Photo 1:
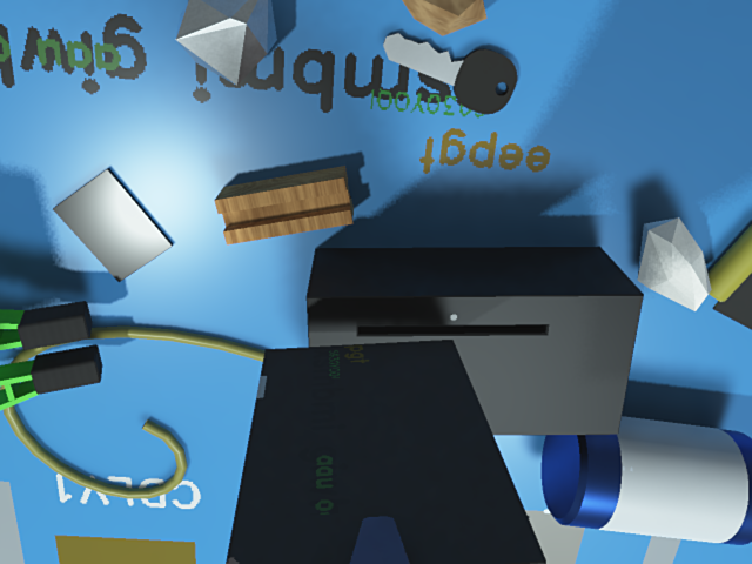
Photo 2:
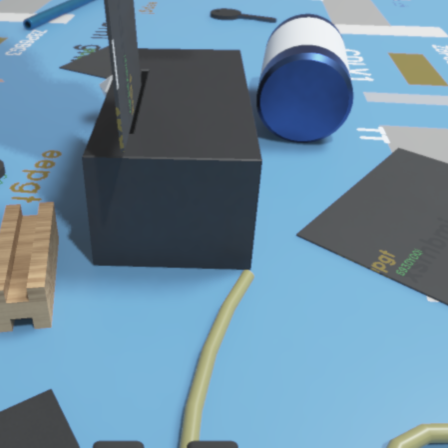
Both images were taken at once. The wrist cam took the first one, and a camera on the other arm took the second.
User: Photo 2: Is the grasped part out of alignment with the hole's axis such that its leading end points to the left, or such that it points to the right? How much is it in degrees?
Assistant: 3° right
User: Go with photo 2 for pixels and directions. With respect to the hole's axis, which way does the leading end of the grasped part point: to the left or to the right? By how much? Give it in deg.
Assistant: 3° right
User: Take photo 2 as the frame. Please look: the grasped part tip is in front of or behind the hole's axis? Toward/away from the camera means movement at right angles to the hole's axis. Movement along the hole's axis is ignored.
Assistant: In front
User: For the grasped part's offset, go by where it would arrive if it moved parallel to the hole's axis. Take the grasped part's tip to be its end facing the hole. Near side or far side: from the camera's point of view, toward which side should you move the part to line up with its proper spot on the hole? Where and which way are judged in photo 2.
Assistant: Far side
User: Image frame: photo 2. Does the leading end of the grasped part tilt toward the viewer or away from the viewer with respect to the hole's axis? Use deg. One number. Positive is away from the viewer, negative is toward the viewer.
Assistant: -4
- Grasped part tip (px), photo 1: (359, 345)
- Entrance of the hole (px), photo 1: (452, 330)
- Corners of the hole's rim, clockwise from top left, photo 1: (358, 327), (547, 326), (546, 333), (358, 335)
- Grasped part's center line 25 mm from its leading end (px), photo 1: (364, 389)
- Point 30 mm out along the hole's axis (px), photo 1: (467, 386)
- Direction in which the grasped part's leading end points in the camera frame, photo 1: [-0.07, -0.35, 0.93]
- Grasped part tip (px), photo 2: (132, 114)
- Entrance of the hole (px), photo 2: (137, 97)
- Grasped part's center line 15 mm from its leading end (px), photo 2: (127, 62)
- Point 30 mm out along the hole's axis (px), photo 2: (134, 5)
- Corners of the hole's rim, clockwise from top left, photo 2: (141, 69), (148, 69), (132, 133), (124, 132)
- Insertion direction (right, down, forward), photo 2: [0.00, 0.83, 0.55]
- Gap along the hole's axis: 5.9 mm
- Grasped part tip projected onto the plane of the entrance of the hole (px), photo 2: (133, 132)
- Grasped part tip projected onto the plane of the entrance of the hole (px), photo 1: (359, 335)
